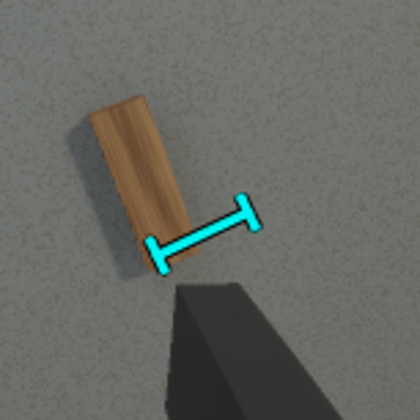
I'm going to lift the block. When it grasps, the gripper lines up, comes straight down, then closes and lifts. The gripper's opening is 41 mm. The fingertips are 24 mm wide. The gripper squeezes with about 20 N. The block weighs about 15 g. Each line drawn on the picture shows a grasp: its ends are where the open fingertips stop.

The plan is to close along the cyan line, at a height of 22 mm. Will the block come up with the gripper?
No
